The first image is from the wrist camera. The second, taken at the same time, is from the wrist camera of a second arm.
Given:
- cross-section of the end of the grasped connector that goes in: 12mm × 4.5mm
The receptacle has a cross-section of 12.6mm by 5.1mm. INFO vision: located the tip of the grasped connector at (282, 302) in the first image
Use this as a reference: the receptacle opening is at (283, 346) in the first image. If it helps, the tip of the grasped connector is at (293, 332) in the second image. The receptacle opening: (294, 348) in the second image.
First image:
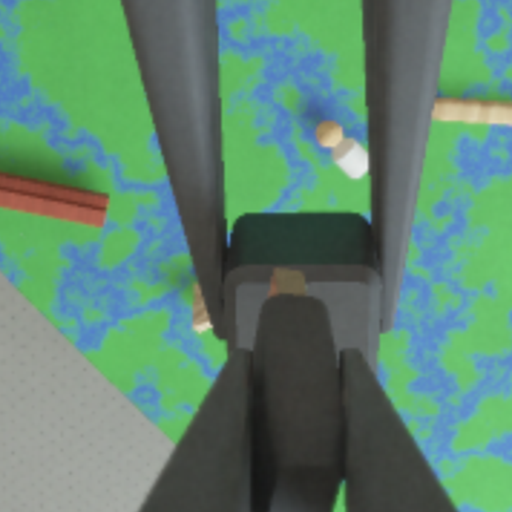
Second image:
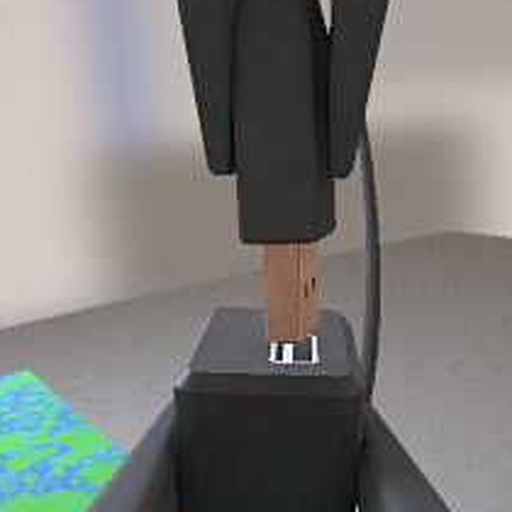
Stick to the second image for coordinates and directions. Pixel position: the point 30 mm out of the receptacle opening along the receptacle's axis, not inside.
(299, 134)

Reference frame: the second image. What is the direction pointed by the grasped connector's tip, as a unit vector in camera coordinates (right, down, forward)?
[0.04, 0.97, 0.26]

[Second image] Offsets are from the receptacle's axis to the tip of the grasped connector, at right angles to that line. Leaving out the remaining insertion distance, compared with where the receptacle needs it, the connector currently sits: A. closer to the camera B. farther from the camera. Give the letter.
A

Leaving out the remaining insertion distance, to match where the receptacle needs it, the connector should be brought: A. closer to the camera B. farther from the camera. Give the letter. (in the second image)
B

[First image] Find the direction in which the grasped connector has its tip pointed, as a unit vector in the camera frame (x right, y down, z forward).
[-0.09, -0.54, 0.84]

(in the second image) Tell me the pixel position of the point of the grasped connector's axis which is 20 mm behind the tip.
(288, 172)

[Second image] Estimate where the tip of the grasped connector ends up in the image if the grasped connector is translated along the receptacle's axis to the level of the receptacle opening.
(292, 373)

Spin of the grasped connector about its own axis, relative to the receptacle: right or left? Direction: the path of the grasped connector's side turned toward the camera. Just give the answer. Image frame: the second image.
left

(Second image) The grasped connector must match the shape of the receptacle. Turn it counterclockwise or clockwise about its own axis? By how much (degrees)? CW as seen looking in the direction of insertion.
11° counterclockwise

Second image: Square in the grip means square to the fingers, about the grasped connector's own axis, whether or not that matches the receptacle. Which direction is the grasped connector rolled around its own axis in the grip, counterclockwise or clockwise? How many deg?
11° clockwise

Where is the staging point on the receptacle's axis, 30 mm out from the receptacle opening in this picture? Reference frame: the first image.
(281, 465)

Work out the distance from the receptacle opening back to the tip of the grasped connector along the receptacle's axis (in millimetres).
5.6

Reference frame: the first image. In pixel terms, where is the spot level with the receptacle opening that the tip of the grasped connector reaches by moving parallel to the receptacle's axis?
(282, 285)

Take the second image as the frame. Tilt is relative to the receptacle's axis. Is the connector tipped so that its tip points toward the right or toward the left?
Its tip points toward the right.

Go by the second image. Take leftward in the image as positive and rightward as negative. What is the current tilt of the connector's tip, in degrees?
-3°

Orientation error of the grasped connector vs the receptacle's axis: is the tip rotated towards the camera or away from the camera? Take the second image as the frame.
towards

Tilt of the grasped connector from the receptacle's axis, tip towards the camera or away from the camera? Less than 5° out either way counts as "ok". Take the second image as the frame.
ok
